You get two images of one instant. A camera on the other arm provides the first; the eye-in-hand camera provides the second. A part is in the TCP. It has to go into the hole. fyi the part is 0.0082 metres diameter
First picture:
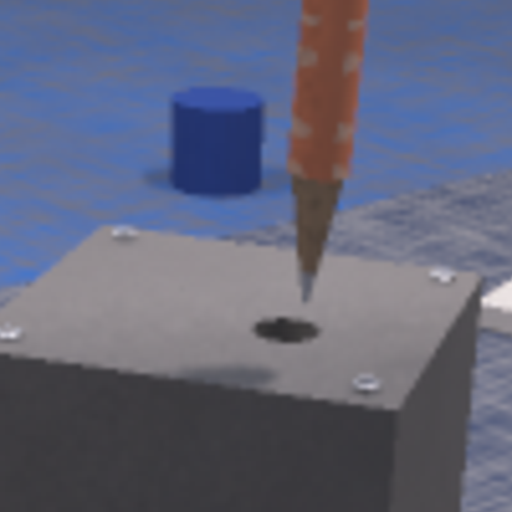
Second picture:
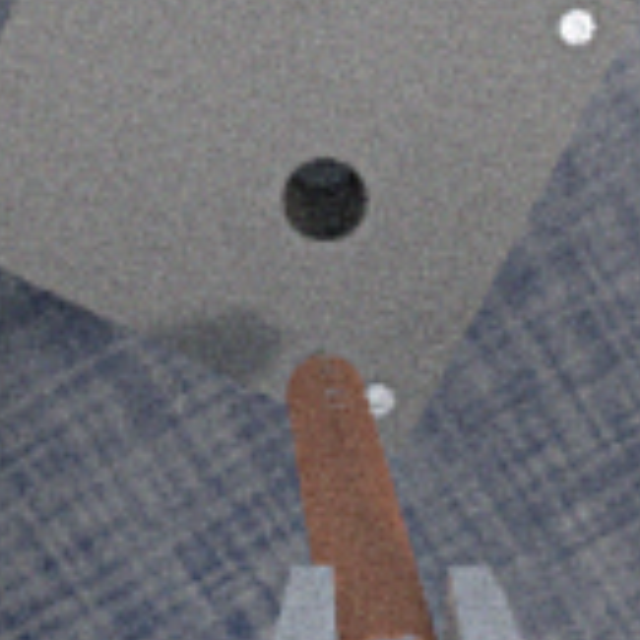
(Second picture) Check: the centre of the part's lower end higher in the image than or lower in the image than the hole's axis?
lower
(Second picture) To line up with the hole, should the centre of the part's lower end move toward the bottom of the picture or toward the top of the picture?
up
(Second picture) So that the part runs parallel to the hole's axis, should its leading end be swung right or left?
right
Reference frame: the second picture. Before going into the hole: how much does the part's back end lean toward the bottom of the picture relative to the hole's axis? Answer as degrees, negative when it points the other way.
-1
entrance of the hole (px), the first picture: (286, 330)
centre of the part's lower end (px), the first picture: (305, 302)
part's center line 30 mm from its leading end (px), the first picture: (328, 70)
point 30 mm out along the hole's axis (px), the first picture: (297, 115)
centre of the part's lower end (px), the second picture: (316, 352)
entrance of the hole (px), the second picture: (325, 200)
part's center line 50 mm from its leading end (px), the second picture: (346, 489)
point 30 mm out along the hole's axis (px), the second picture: (326, 259)
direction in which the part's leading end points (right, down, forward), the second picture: [-0.10, -0.22, 0.97]
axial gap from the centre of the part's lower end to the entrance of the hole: 9.4 mm
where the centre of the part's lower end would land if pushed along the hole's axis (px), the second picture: (315, 330)
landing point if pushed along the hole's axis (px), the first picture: (301, 369)
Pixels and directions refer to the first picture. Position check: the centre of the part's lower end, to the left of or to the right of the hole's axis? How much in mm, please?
right, 2.3 mm
